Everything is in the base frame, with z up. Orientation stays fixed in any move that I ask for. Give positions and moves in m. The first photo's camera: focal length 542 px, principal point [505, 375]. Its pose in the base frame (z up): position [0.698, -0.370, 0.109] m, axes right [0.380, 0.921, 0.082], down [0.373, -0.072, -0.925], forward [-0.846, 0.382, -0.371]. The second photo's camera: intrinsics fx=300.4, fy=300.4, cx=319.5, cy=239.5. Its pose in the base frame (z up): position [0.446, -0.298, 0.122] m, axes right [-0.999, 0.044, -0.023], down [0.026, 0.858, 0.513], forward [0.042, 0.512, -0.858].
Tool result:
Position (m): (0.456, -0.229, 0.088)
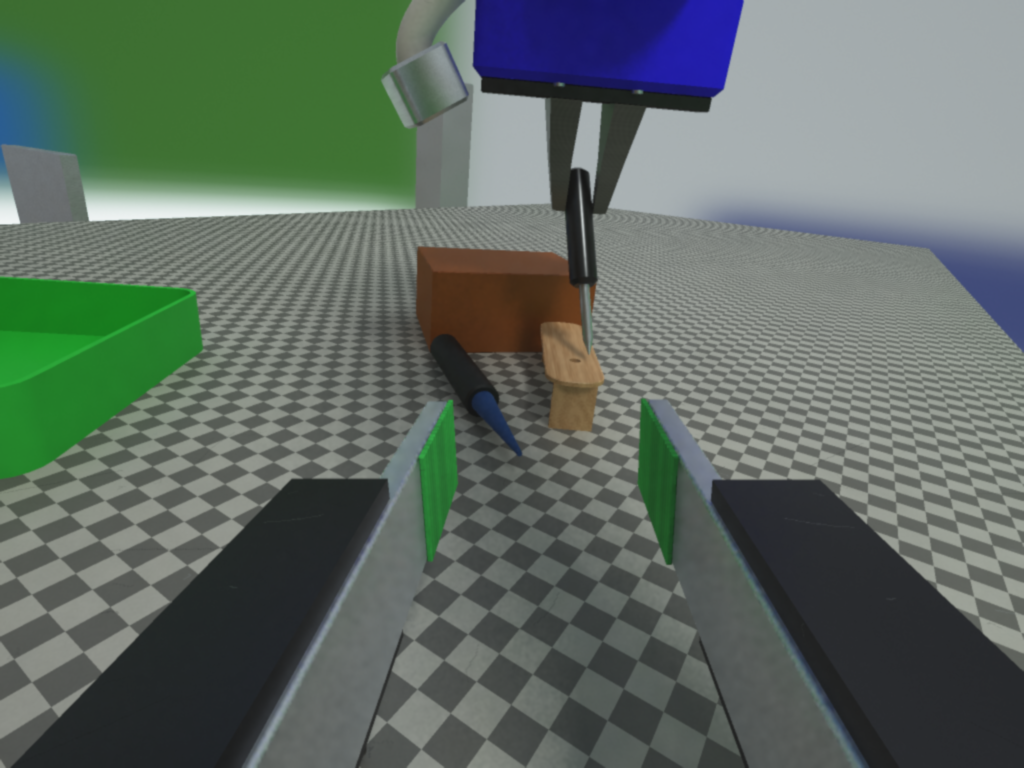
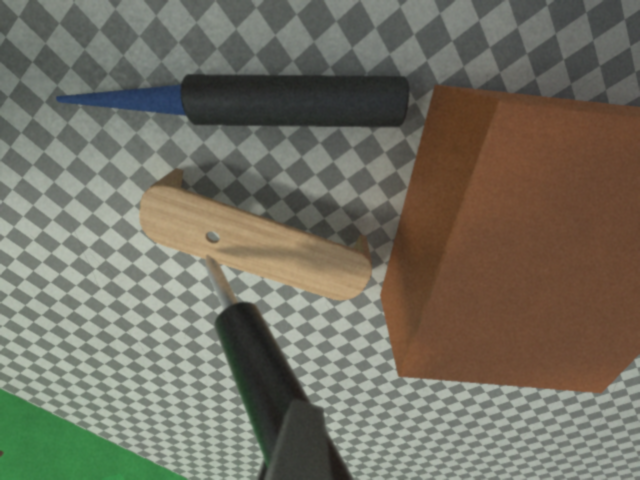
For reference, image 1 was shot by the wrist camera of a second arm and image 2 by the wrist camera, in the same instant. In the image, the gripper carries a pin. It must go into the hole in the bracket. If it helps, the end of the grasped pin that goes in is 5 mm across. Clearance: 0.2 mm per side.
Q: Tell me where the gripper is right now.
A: (0.456, -0.229, 0.088)
